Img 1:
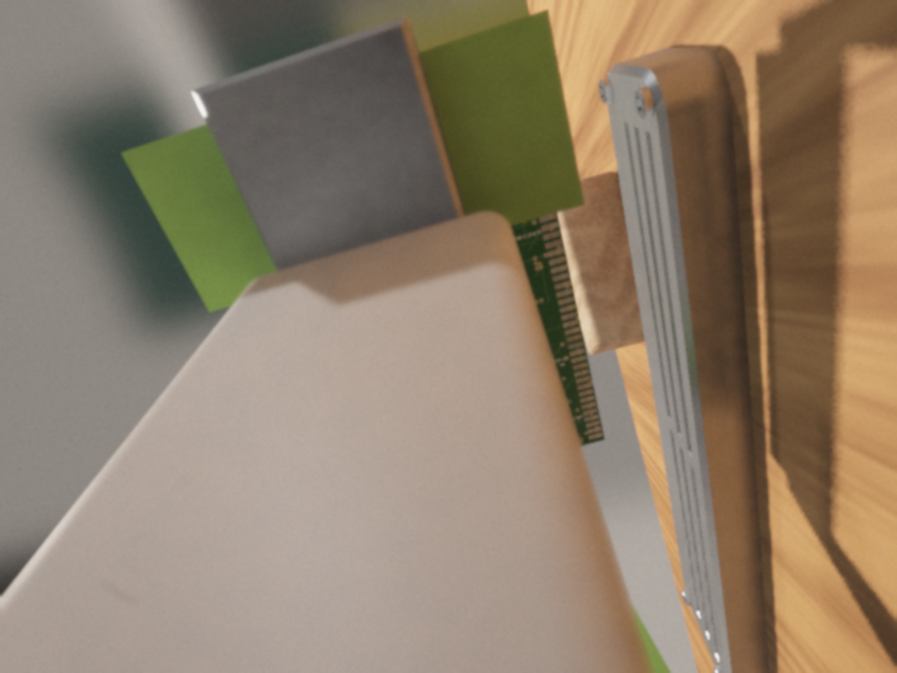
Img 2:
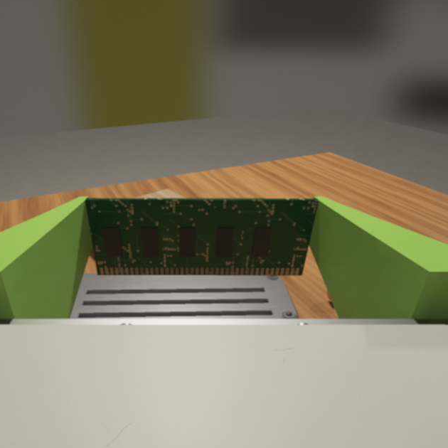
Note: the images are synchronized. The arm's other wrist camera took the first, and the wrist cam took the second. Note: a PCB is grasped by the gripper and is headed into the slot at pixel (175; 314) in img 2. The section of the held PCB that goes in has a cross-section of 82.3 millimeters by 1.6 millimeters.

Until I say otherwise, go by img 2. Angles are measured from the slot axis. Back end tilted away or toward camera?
toward
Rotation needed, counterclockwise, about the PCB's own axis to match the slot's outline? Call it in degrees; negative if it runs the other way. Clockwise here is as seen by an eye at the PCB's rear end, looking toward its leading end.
1
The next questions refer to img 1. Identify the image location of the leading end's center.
(575, 300)
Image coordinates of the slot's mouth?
(671, 316)
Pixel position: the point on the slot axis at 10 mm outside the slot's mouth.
(628, 327)
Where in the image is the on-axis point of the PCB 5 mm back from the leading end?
(553, 306)
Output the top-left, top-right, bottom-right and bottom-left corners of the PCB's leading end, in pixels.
(537, 124), (539, 125), (603, 434), (602, 430)
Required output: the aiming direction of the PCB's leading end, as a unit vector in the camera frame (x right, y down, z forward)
[0.96, -0.28, -0.08]
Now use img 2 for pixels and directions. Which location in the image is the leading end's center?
(199, 274)
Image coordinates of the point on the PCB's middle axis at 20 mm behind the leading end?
(200, 232)
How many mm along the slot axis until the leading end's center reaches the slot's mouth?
20.4 mm
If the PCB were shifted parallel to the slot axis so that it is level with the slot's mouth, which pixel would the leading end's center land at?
(198, 312)
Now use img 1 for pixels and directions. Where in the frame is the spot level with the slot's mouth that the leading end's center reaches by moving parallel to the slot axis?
(665, 276)
